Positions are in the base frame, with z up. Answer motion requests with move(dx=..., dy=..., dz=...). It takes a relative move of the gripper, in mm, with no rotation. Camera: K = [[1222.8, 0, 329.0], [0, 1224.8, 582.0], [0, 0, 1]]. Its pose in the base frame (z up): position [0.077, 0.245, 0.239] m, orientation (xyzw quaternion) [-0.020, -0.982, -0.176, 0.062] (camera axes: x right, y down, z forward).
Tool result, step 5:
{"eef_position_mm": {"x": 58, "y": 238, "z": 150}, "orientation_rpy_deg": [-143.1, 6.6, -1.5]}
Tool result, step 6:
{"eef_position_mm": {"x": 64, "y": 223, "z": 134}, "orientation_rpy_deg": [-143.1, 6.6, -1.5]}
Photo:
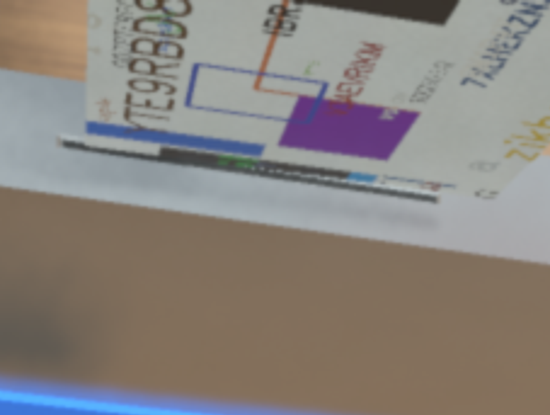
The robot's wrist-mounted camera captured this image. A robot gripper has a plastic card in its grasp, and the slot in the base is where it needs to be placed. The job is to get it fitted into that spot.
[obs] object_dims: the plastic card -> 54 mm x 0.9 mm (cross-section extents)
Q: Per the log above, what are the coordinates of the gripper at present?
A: {"x": 64, "y": 223, "z": 134}

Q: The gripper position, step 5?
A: {"x": 58, "y": 238, "z": 150}

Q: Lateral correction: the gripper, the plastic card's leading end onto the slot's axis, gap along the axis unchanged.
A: move(dx=3, dy=-8, dz=-6)

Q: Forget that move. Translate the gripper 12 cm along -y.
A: move(dx=0, dy=-120, dz=0)
